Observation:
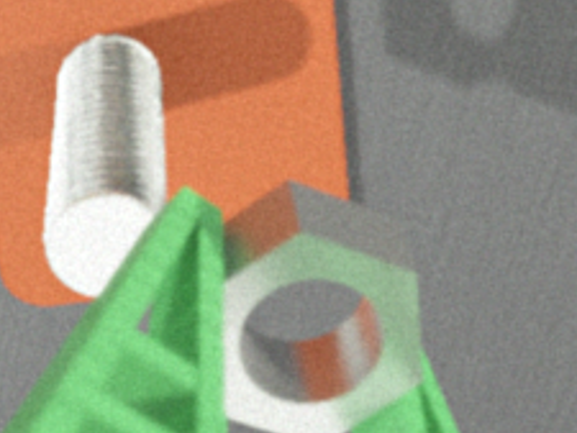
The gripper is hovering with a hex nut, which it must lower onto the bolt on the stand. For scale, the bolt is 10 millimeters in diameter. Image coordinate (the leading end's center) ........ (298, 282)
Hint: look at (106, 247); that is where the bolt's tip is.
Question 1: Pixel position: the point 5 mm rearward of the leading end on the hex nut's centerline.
(305, 316)
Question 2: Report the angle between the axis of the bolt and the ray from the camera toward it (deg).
31
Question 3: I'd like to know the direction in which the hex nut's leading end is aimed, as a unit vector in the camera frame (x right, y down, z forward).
[-0.11, -0.38, 0.92]
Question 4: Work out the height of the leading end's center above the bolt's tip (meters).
0.0063
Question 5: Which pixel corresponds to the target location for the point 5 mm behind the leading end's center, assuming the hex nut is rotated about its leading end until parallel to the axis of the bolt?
(304, 317)
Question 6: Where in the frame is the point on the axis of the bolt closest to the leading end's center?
(104, 289)
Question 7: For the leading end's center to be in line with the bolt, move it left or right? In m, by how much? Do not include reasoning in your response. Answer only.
0.0149 m left
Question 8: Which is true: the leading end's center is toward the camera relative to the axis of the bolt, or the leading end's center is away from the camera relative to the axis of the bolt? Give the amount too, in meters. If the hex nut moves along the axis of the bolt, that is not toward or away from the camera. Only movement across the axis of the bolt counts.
0.0008 m away
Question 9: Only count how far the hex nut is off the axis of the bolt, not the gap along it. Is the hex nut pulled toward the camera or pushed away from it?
pushed
